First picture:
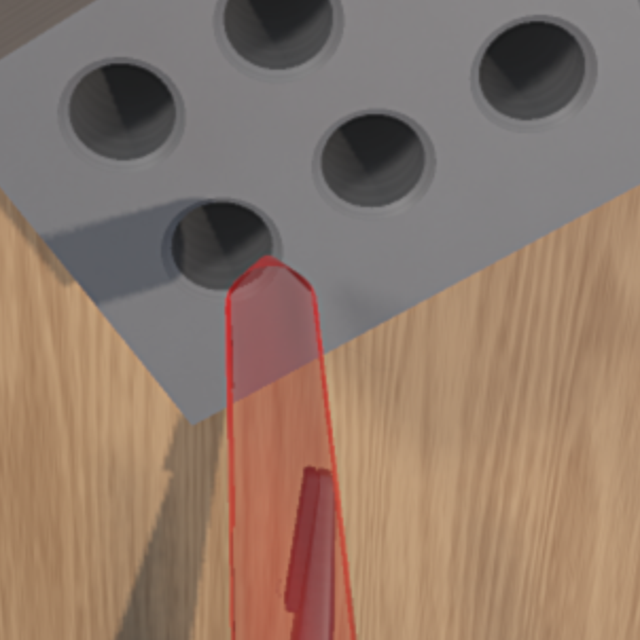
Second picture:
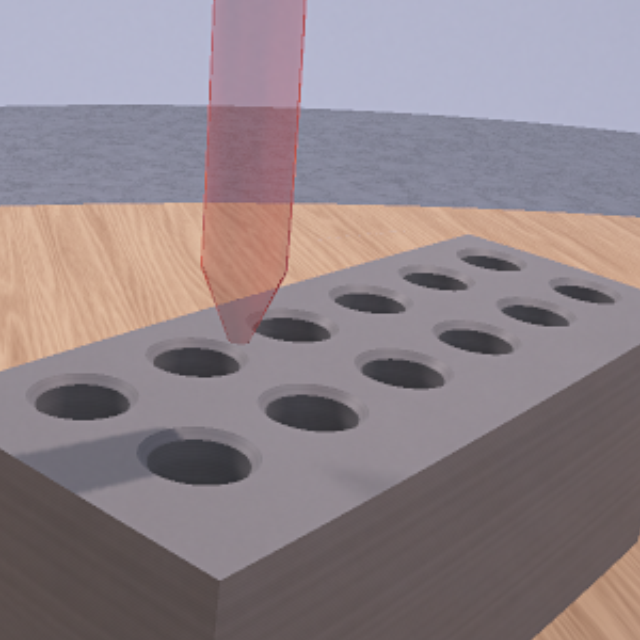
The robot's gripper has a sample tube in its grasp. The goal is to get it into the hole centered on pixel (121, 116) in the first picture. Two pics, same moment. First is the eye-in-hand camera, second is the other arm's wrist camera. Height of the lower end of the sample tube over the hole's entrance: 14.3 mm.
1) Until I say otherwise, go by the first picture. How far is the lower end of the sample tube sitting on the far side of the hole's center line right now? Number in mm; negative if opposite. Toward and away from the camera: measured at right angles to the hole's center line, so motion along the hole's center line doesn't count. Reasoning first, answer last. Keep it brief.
The first picture: tip at x=268, y=265, hole at x=121, y=116
The second picture: tip at x=238, y=340, hole at x=82, y=395
Let g be the gap along the axis, d the offset away from the first picture's camera, and s the offset to the right in the first picture
s ≈ 19.9 mm
In the first picture it looks 17.0 mm out along the axis: 0.41 g + 0.91 d - 0.1 s = 17.0
In the second picture it looks 7.8 mm out along the axis: 0.91 g - 0.41 d + 0.04 s = 7.8
Solving: g = 14.2 mm, d = 14.5 mm
=> +14.5
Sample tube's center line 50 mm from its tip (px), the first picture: x=284, y=502
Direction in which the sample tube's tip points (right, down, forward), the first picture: [-0.04, -0.47, 0.88]
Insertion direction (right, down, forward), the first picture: [-0.04, -0.47, 0.88]
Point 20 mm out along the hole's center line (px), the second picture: x=83, y=270
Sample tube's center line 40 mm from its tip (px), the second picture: x=257, y=48
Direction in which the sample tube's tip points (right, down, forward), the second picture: [-0.02, 0.88, 0.47]
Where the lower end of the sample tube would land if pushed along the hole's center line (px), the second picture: x=231, y=433
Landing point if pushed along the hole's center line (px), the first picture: x=265, y=214
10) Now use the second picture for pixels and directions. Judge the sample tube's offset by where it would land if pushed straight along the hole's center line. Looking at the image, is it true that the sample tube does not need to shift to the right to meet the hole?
Yes
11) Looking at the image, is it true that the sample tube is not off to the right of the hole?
No
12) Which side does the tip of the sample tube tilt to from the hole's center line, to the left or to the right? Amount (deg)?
0 degrees
